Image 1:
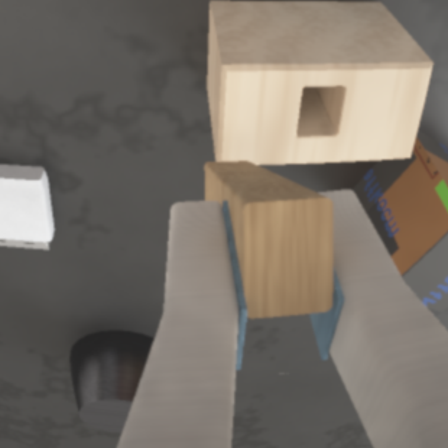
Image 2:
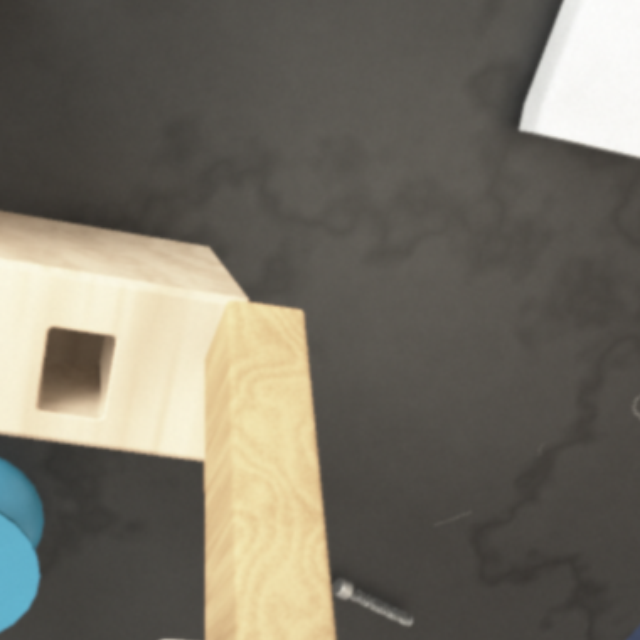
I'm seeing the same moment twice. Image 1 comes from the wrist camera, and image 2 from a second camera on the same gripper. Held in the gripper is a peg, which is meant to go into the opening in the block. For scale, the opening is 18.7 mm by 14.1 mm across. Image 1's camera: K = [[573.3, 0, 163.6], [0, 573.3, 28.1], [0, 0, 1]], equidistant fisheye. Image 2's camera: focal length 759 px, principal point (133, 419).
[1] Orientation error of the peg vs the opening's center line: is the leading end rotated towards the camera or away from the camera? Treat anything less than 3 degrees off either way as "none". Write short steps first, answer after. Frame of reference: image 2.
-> Leading end at (251, 338)
50 mm back along its center line: (264, 601)
If it were straight, that would be at (335, 464)
The difference has a component of 149.5 px away from the camera
At about 6.08 px/mm, that's 149.5 / 6.08 = 24.6 mm
Its rear end leans asin(24.6 / 50) = 29° that way, so its leading end points towards the camera
Answer: Towards
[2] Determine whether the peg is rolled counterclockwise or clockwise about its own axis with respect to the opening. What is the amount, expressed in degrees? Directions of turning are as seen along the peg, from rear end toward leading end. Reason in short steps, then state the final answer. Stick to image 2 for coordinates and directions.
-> Across its leading end, its midline runs from (215, 333) to (288, 343)
Matched to the opening, that would run from (215, 332) to (287, 343)
So it's rolled about 1° counterclockwise
Answer: Counterclockwise, 1 degree
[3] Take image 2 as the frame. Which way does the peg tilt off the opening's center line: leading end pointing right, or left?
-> Right
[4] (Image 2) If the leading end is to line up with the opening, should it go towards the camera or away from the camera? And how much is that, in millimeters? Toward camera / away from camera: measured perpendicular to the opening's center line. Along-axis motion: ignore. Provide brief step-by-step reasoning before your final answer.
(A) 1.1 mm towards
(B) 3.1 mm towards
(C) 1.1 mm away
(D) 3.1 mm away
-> Image 2: leading end at (251, 338), opening at (76, 374)
Image 1: leading end at (228, 191), opening at (320, 112)
Let g be the gap along the axis, d the offset away from image 2's camera, and s the offset to the right in image 2
s ≈ 34.7 mm
In image 2 it looks -7.2 mm out along the axis: 0.36 g + 0.89 d - 0.29 s = -7.2
In image 1 it looks 11.3 mm out along the axis: 0.58 g - 0.81 d - 0.01 s = 11.3
Solving: g = 15.7 mm, d = -3.1 mm
Answer: D
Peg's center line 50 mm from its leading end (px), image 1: (252, 218)
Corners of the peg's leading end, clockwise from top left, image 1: (204, 162), (250, 160), (251, 219), (206, 222)
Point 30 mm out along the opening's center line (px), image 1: (344, 170)
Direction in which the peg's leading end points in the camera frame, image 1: [0.00, 0.16, 0.99]
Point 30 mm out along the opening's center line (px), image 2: (75, 437)
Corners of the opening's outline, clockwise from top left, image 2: (48, 326), (117, 337), (102, 420), (36, 411)
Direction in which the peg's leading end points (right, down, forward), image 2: [0.05, -0.84, 0.55]
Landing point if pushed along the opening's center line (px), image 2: (235, 314)
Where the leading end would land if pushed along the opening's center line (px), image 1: (224, 160)
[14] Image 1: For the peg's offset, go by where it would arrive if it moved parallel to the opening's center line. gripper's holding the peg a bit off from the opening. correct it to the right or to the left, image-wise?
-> to the right
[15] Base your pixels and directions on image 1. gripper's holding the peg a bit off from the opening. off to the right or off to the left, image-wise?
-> to the left
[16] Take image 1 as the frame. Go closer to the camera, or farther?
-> Closer.
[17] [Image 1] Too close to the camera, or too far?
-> Too far.
